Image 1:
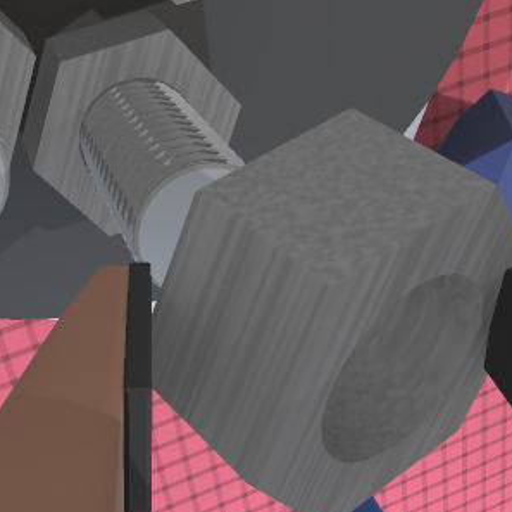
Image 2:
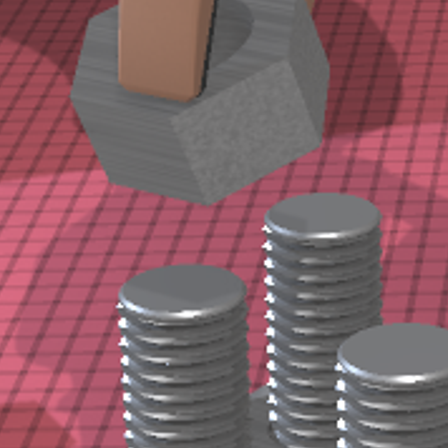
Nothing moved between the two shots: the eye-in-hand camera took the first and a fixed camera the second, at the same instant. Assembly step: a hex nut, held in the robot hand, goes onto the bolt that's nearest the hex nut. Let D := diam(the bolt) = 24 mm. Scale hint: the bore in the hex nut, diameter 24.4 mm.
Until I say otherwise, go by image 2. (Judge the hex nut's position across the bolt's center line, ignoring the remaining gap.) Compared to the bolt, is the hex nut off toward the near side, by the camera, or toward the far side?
Toward the near side, 3 mm.
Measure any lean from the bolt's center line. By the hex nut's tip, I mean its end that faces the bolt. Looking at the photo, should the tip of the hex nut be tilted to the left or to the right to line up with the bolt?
To the left.
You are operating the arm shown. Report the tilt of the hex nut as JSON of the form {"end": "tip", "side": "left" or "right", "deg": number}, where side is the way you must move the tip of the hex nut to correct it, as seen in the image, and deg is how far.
{"end": "tip", "side": "left", "deg": 16}
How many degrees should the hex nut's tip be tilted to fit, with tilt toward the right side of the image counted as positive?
-16°
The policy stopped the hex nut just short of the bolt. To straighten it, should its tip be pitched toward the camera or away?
Its tip should be pitched toward the camera.
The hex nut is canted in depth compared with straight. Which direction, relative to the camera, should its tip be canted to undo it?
Toward the camera
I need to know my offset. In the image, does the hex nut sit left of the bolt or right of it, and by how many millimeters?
Right of it, 8 mm
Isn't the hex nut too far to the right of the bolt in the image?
Yes
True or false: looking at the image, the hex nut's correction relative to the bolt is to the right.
False
